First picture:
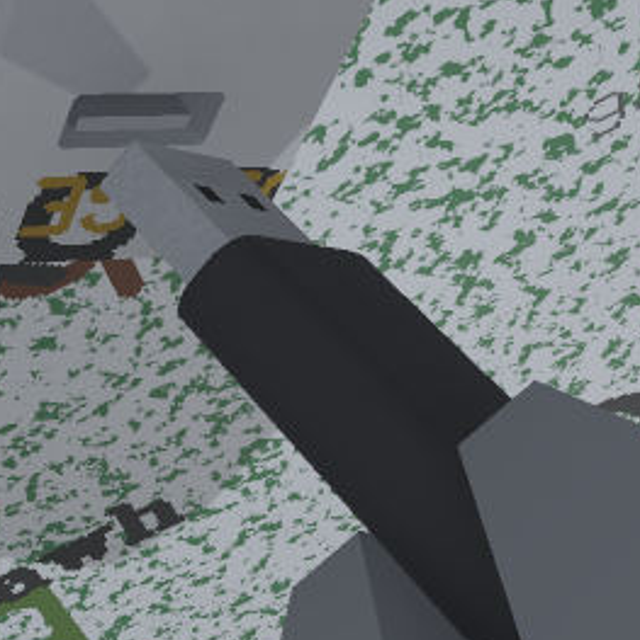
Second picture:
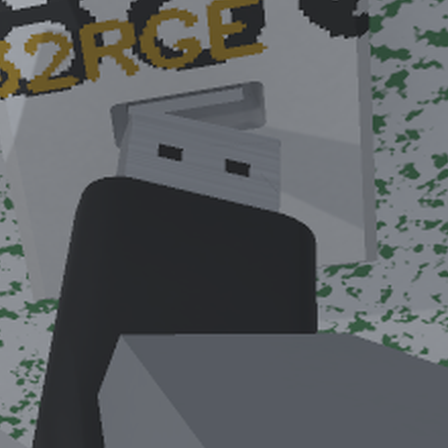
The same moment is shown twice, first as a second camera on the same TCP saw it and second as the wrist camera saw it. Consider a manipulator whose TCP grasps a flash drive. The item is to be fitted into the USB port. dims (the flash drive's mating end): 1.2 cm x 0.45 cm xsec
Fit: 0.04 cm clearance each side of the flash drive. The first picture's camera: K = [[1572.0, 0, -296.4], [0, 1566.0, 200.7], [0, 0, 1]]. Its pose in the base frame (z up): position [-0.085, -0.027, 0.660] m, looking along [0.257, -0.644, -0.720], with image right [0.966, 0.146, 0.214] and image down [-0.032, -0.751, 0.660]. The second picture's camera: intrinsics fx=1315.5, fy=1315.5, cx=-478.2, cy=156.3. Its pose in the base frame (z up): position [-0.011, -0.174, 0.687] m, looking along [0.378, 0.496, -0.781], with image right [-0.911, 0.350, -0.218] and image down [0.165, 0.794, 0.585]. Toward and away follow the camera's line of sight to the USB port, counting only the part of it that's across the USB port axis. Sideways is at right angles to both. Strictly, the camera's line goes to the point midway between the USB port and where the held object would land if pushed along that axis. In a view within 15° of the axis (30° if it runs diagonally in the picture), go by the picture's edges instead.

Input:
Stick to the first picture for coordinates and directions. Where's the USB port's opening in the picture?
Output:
(141, 120)
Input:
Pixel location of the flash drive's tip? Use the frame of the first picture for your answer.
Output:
(164, 172)
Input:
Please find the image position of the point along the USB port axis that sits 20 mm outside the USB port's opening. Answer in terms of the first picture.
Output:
(265, 305)
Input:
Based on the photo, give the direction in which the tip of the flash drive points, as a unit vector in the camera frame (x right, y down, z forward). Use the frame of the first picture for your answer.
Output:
[-0.41, -0.64, 0.65]
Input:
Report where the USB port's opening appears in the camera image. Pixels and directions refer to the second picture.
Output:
(187, 115)
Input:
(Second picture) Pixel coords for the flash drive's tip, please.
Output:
(198, 140)
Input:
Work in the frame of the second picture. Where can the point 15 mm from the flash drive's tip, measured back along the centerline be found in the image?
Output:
(189, 250)
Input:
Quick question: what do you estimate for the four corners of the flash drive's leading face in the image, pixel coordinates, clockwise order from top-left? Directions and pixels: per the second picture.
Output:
(134, 105), (281, 137), (263, 176), (120, 143)
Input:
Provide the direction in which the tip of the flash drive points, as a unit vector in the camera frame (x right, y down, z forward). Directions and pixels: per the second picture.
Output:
[0.41, -0.60, 0.69]
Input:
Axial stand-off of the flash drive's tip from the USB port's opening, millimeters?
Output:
5.2 mm
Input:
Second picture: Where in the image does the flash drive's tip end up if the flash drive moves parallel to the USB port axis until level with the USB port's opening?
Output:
(188, 108)
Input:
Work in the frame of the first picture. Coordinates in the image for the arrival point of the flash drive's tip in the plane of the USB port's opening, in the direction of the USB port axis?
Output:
(135, 128)
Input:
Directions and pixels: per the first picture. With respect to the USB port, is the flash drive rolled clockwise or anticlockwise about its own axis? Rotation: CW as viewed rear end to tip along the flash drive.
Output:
clockwise
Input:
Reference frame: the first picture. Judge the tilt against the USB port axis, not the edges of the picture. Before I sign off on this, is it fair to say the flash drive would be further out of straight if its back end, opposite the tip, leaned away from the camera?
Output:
Yes
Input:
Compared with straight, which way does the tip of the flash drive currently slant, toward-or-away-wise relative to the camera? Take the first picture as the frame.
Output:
Toward the camera
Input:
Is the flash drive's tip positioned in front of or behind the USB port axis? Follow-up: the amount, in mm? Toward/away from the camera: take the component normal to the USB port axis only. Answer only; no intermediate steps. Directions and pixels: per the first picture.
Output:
0.5 mm behind
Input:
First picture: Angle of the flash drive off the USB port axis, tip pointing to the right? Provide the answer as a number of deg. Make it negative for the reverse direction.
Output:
-9
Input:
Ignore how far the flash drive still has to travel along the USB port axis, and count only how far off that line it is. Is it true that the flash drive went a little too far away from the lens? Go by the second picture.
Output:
No
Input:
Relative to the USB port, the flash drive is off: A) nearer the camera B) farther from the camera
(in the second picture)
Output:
A
